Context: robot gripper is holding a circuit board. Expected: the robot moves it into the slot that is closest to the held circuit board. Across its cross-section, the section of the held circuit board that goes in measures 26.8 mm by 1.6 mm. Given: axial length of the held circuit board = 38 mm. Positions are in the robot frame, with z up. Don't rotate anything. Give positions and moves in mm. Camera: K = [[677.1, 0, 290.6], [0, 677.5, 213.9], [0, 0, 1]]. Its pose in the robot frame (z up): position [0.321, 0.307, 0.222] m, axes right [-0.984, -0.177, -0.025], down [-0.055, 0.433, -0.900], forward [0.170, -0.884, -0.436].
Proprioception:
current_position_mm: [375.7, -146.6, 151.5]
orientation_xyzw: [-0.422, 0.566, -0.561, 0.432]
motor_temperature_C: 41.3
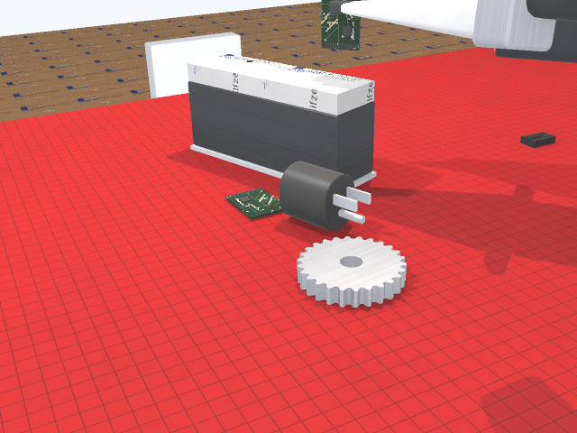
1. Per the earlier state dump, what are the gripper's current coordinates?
[375.7, -146.6, 151.5]
